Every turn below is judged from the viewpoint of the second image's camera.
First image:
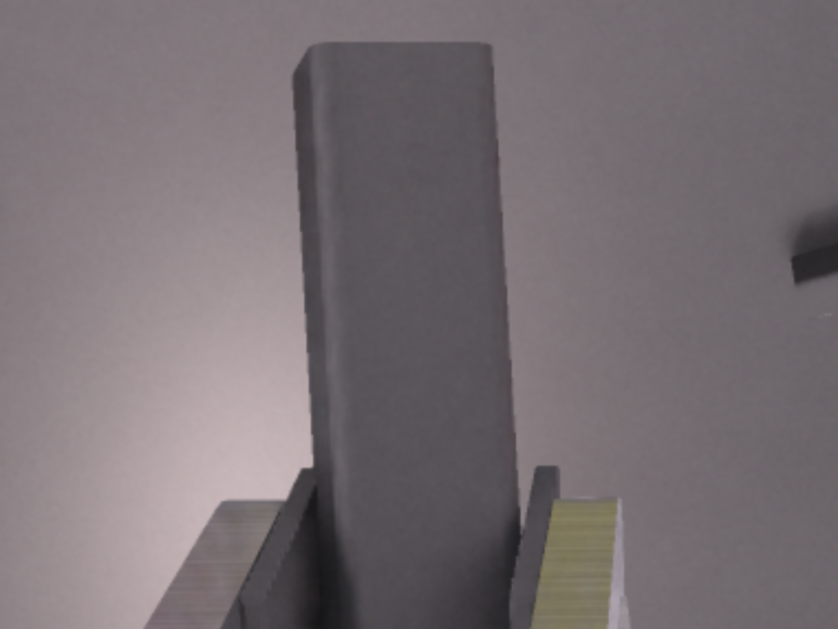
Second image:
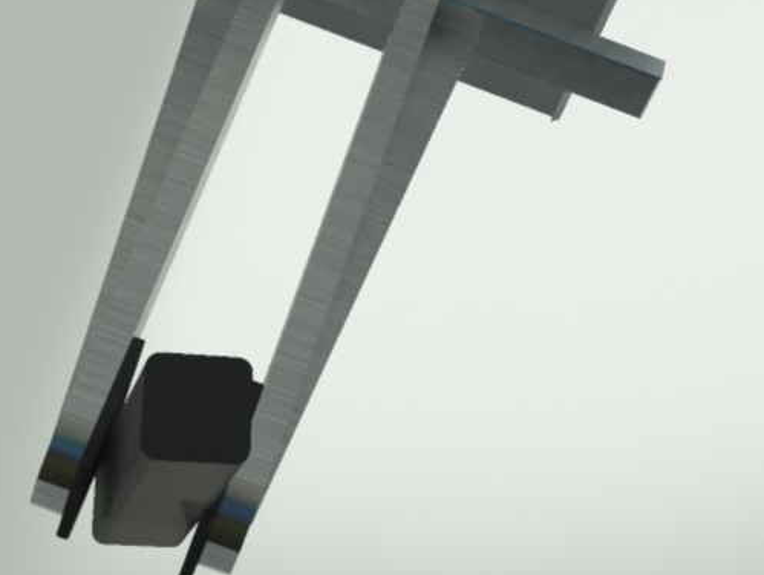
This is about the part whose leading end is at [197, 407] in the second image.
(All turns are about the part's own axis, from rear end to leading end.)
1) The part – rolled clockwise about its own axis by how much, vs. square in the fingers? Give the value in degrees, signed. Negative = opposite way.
-18
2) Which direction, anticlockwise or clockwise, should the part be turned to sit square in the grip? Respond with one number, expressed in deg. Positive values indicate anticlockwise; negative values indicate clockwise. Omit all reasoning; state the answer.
-18
